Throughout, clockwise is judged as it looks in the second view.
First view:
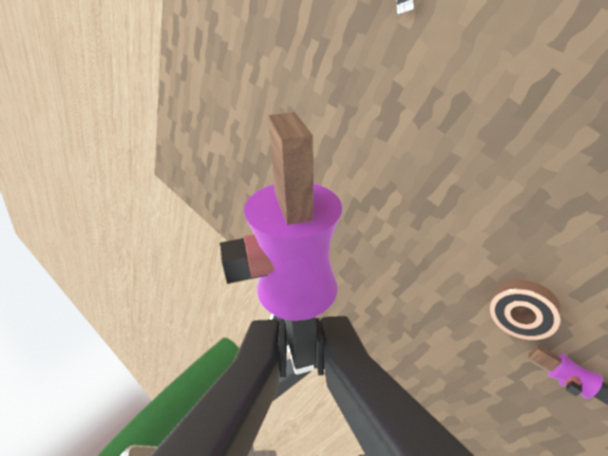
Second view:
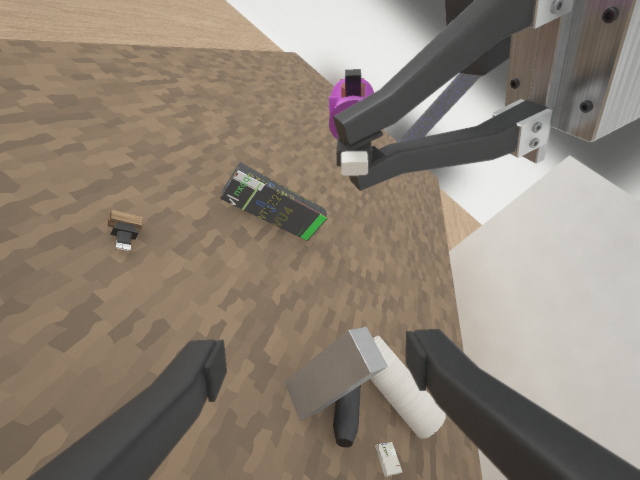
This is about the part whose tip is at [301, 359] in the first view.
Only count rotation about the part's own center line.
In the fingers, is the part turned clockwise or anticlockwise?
clockwise
